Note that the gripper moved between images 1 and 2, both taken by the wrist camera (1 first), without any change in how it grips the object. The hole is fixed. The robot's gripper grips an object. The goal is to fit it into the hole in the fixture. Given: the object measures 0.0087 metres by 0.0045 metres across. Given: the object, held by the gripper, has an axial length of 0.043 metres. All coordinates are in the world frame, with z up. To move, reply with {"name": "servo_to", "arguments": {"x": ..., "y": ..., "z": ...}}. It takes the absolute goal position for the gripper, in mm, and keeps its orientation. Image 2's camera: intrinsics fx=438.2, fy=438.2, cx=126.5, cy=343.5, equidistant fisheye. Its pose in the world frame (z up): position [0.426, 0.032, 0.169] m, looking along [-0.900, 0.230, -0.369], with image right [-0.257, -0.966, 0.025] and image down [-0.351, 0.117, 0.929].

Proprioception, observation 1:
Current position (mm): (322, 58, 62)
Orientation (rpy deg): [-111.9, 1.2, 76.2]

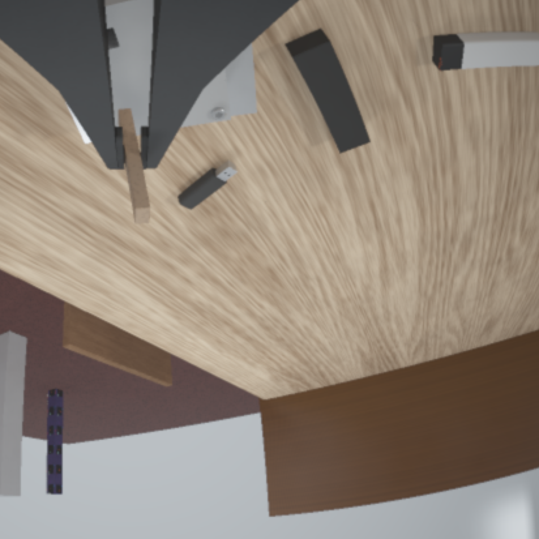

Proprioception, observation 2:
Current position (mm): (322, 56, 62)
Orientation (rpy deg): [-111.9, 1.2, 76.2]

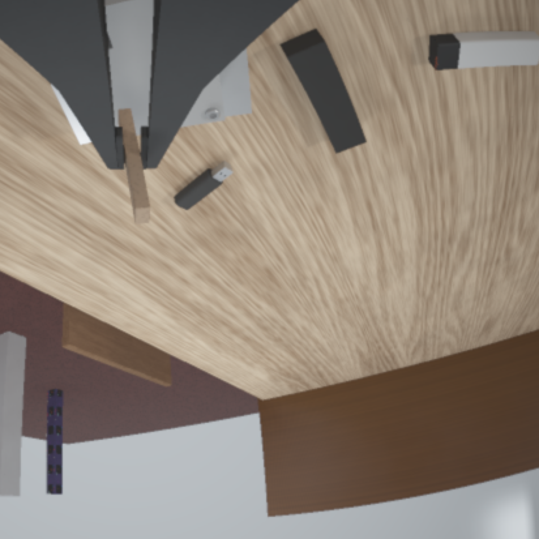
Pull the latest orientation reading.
[-111.9, 1.2, 76.2]

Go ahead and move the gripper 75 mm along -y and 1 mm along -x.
{"name": "servo_to", "arguments": {"x": 321, "y": -19, "z": 62}}

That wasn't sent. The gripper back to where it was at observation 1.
{"name": "servo_to", "arguments": {"x": 322, "y": 58, "z": 62}}
